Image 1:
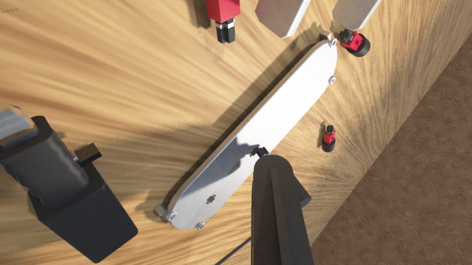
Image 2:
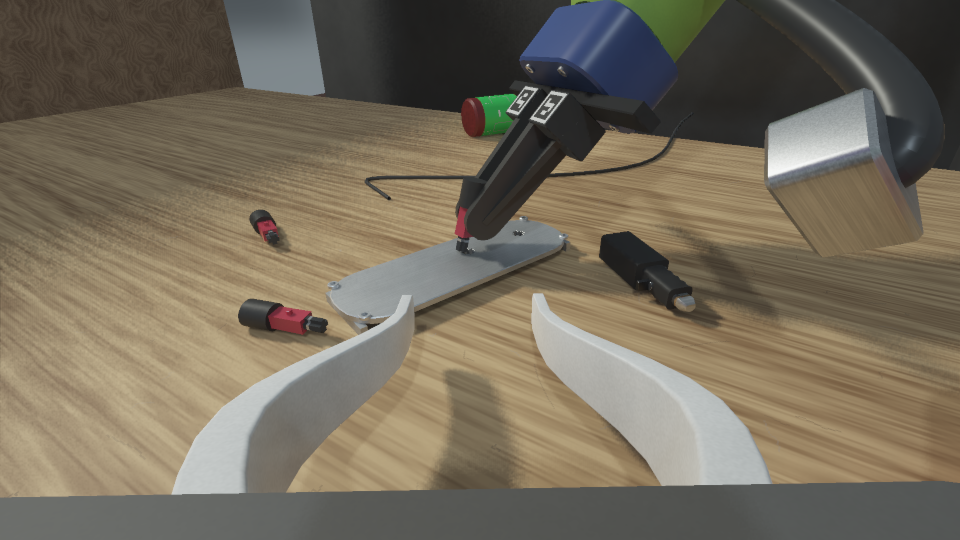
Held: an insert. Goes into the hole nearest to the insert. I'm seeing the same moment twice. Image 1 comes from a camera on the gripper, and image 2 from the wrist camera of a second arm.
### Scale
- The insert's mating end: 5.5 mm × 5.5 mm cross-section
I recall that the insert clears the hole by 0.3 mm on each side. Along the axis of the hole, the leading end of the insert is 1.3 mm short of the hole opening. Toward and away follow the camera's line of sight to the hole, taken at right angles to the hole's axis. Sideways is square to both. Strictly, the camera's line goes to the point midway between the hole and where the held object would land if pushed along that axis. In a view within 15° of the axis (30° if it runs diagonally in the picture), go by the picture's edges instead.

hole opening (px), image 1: (253, 152)
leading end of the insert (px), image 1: (260, 150)
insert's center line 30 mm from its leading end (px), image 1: (294, 195)
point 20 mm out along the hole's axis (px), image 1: (282, 175)
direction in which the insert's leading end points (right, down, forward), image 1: [-0.47, -0.68, 0.56]
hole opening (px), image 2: (468, 251)
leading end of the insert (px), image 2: (461, 250)
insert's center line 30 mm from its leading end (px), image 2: (473, 191)
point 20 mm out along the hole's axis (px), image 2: (467, 214)
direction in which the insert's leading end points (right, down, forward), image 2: [-0.20, 0.91, 0.35]
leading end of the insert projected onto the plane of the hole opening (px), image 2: (461, 252)
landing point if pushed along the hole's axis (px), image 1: (258, 148)
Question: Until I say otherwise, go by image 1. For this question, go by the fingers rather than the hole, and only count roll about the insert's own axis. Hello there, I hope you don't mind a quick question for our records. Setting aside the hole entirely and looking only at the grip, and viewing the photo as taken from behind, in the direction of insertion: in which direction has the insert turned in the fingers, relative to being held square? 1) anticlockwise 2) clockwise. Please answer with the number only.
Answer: 1
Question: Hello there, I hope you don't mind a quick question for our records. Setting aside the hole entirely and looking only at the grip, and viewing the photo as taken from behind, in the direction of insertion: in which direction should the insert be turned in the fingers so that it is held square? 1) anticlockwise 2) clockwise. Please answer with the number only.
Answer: 2
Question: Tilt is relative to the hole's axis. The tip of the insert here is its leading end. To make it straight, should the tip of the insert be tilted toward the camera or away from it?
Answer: The tip should be tilted 4.0° toward the camera.
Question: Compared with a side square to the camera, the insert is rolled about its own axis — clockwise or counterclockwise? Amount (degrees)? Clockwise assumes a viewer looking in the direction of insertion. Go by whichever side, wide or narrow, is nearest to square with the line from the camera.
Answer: Unclear from this view: somewhere between 5.0° clockwise and 40.0° counterclockwise. A closer look or another angle would help.
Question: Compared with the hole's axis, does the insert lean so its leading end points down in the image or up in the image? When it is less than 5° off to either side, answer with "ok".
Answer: up
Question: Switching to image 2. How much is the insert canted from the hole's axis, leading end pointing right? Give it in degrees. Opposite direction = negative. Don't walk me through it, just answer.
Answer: -12.8
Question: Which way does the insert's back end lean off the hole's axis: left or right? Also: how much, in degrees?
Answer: right, 12.8°
